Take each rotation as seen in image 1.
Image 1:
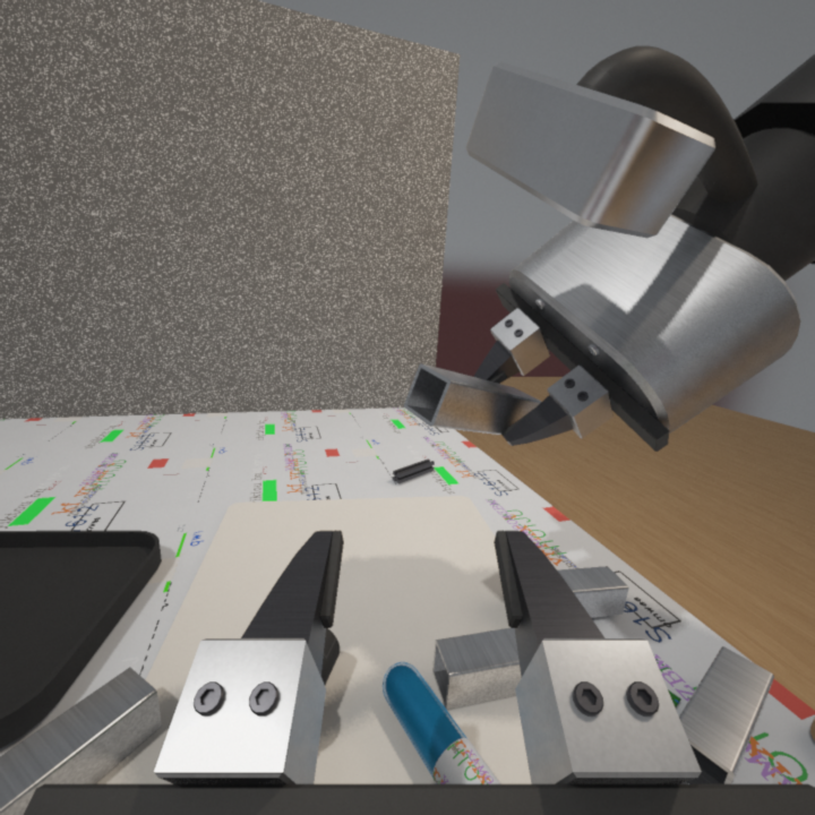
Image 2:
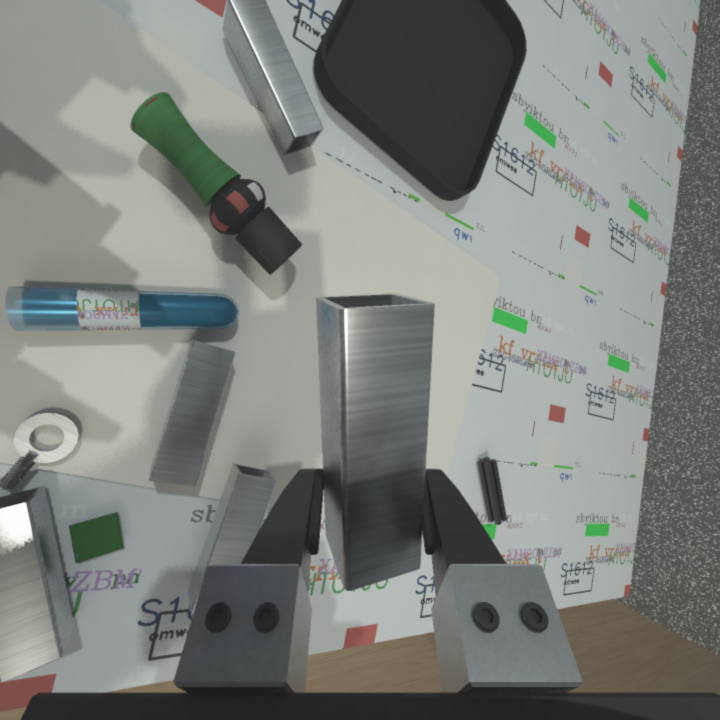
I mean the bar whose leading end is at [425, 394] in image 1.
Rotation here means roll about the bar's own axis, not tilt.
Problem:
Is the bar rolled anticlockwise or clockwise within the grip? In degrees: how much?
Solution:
19 deg anticlockwise

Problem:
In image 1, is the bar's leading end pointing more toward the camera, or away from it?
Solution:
toward

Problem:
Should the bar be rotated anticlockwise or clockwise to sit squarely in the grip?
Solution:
clockwise
